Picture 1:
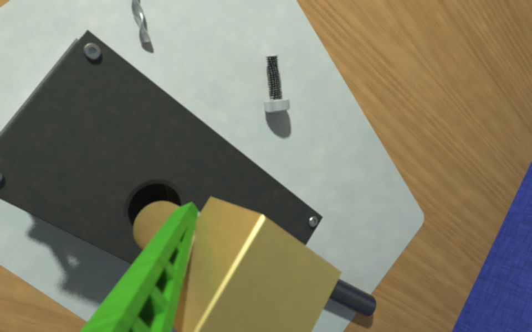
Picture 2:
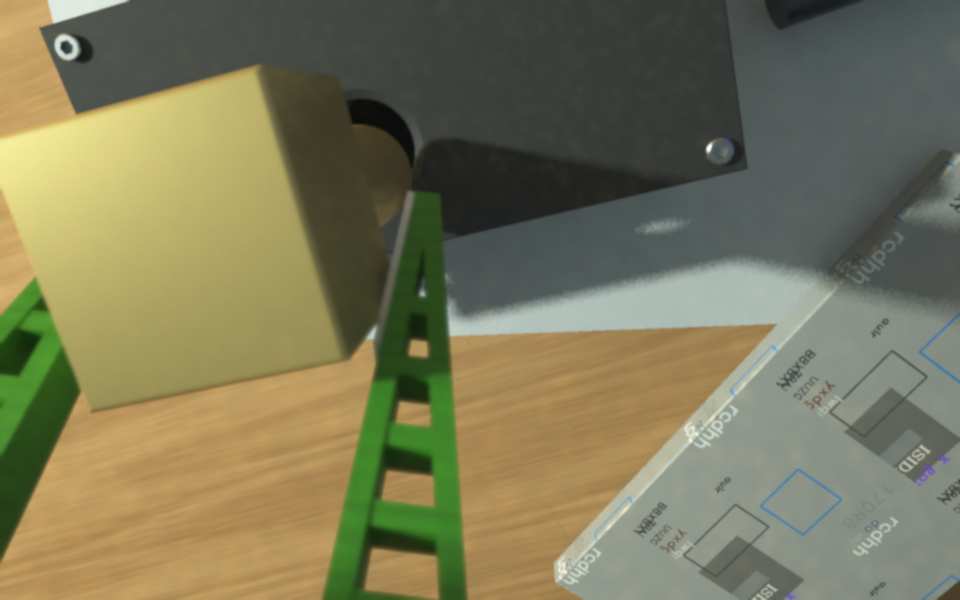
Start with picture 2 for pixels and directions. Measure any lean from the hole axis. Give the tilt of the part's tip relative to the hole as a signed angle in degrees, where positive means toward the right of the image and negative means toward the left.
+2°
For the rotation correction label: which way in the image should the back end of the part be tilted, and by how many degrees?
Right, 2°
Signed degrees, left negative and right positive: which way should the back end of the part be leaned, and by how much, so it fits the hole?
+2°
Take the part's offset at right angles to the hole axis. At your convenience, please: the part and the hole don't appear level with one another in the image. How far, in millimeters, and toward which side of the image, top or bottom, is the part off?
Toward the bottom, 3.8 mm
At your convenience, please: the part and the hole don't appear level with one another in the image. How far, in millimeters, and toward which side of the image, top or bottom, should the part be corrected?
Toward the top, 3.8 mm
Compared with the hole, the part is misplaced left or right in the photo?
Right
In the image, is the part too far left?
No
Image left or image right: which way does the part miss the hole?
Image right
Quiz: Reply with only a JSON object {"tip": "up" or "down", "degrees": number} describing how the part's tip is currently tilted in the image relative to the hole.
{"tip": "down", "degrees": 5}
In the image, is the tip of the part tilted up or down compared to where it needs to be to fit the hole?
down
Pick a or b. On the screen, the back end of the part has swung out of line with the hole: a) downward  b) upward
b
